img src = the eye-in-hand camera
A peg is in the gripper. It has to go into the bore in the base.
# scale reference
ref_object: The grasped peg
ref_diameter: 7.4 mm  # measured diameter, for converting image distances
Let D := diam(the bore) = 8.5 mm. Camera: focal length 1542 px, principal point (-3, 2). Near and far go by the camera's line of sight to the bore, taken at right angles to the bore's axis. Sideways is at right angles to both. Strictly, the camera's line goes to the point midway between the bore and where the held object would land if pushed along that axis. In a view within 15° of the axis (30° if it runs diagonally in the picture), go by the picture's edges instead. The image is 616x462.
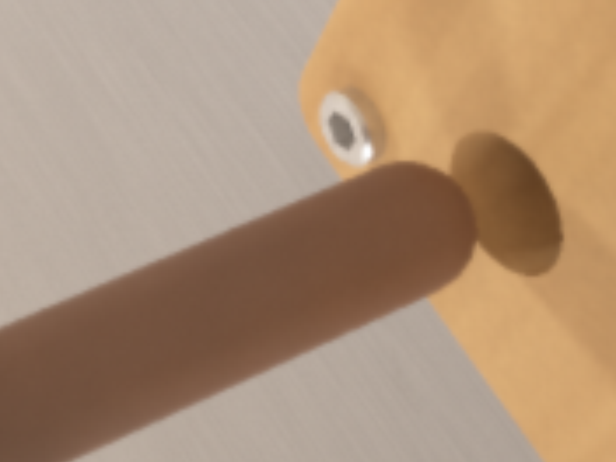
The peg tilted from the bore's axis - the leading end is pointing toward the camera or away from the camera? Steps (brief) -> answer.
If it were straight, the peg would be seen about 56° from end-on
It's seen about 59° from end-on
Its rear end leans 59 - 56 = 3° away from the camera, so its leading end points toward the camera
So: toward
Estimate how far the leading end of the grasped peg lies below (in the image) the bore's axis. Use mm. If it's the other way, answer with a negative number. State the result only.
-0.9
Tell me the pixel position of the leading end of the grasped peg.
(459, 205)
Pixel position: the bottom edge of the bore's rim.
(542, 274)
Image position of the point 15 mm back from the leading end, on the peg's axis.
(229, 307)
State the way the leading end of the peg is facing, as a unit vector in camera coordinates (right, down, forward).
[0.90, -0.32, 0.31]
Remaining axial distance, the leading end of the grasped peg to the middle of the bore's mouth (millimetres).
2.3 mm
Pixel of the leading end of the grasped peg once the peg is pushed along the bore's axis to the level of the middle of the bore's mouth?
(491, 190)
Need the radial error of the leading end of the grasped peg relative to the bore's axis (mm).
1.1 mm
